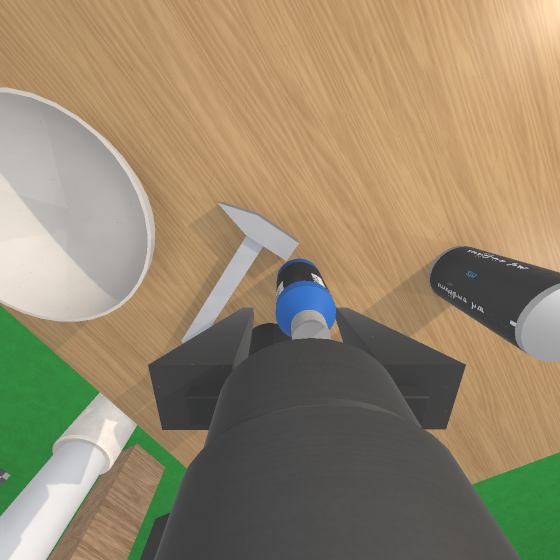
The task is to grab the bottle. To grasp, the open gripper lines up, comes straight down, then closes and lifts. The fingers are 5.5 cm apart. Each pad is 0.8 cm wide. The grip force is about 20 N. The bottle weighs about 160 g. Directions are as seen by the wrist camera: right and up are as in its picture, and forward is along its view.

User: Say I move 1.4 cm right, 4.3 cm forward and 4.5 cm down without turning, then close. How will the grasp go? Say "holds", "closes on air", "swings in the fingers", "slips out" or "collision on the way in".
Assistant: closes on air

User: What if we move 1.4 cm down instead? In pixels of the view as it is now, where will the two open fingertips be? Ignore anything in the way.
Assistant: (253, 333) and (335, 333)

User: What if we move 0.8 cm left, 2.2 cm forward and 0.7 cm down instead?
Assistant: (246, 317) and (319, 317)

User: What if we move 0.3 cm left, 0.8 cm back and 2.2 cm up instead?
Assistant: (247, 279) and (333, 279)

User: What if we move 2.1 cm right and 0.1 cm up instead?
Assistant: (284, 310) and (366, 310)
